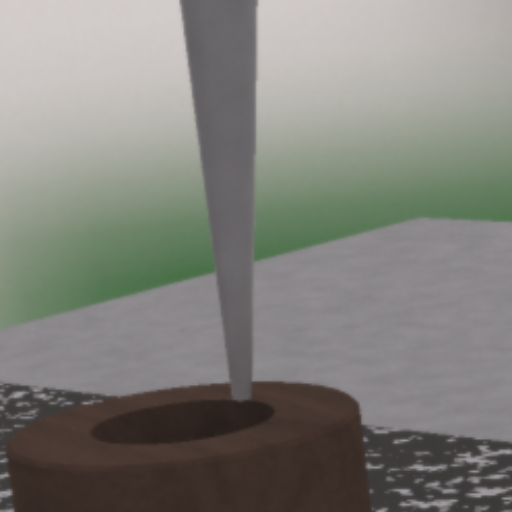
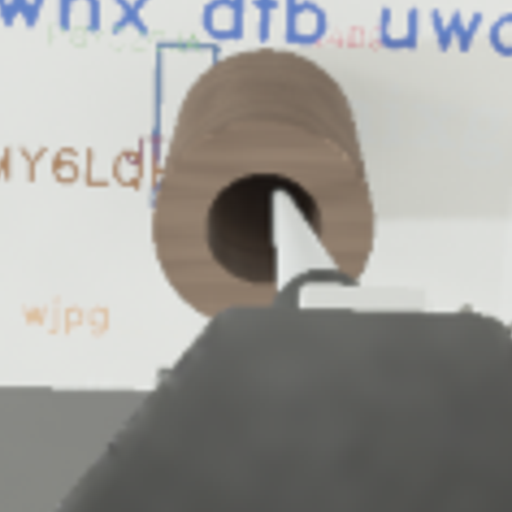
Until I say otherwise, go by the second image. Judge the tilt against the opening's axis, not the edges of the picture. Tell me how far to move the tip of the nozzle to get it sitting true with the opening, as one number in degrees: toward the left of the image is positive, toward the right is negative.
-4°

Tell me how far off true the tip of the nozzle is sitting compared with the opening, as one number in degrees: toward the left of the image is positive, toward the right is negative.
4°

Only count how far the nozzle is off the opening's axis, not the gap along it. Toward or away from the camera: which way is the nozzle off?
Toward the camera

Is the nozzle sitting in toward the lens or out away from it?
in

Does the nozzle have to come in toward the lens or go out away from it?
out

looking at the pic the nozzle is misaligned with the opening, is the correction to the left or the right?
to the left

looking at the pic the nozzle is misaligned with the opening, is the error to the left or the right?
to the right

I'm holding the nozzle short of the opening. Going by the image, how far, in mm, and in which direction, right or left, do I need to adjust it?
2.1 mm, left
